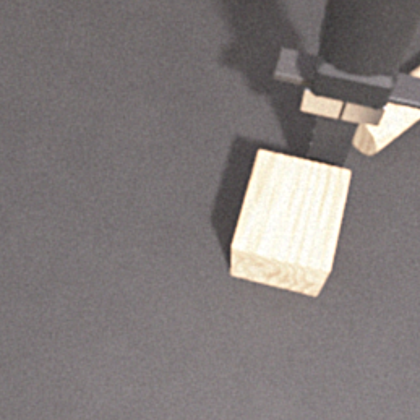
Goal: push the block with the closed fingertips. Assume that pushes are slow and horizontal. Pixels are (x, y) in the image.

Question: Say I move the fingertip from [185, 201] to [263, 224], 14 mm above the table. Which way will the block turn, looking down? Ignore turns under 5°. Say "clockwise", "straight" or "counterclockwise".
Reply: straight
